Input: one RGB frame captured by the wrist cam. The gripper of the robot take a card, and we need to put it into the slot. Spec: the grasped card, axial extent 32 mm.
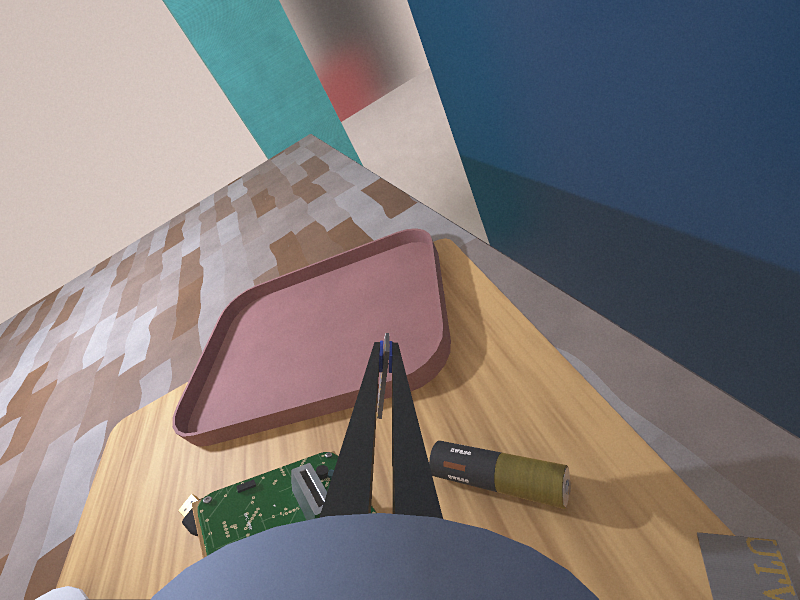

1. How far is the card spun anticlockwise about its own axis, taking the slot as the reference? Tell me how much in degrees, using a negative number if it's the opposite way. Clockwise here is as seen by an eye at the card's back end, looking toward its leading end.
-32.8
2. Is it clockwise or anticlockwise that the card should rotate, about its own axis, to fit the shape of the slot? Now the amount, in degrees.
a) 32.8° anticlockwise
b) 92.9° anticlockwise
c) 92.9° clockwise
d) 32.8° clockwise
a
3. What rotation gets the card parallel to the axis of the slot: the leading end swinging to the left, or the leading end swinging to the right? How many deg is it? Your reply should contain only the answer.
2.1° right
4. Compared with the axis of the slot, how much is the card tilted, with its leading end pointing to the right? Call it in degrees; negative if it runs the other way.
-2.1
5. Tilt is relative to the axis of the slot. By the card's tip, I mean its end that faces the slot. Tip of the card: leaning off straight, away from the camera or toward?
Toward
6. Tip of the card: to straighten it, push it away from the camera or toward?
Away
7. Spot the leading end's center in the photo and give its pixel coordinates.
(379, 405)
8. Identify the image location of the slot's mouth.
(312, 487)
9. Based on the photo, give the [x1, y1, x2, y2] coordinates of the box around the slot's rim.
[300, 469, 325, 506]
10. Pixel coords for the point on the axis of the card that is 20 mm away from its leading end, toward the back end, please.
(384, 366)
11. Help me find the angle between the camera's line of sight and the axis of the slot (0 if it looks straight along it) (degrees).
43.5
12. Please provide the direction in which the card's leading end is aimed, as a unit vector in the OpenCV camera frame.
[-0.12, 0.96, 0.24]
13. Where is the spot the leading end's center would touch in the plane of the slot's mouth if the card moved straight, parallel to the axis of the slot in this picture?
(372, 490)
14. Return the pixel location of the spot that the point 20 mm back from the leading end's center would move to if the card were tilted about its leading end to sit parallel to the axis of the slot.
(383, 368)
